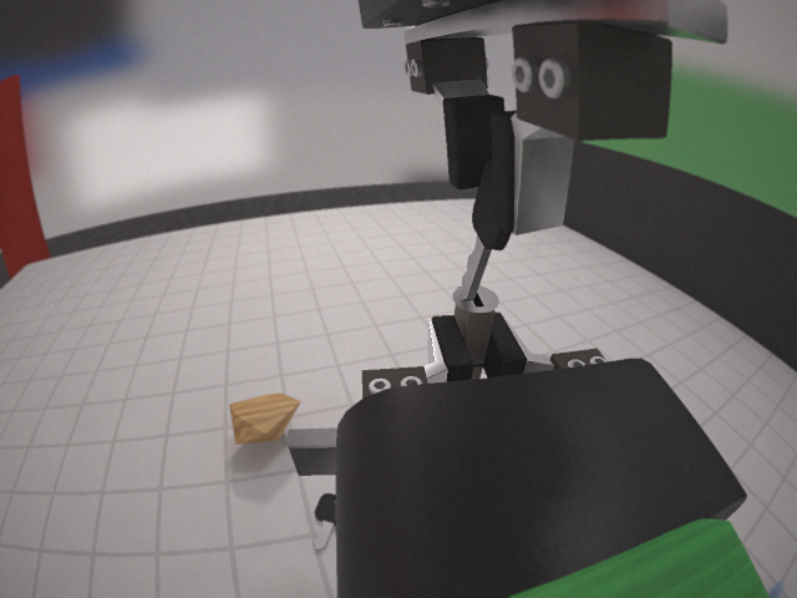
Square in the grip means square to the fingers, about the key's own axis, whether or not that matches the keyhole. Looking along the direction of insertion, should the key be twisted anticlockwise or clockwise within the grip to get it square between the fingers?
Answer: anticlockwise

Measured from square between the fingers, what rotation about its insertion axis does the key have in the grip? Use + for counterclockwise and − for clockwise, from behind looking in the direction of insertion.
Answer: -8°

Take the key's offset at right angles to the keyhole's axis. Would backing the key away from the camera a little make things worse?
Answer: No

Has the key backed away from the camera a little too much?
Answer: No

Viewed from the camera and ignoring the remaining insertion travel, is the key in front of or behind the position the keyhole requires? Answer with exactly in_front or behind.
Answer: in_front

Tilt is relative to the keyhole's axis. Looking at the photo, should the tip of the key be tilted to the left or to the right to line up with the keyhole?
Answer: To the right.

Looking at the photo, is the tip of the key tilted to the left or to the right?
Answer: To the left.

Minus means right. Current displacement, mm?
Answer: 3.7 mm
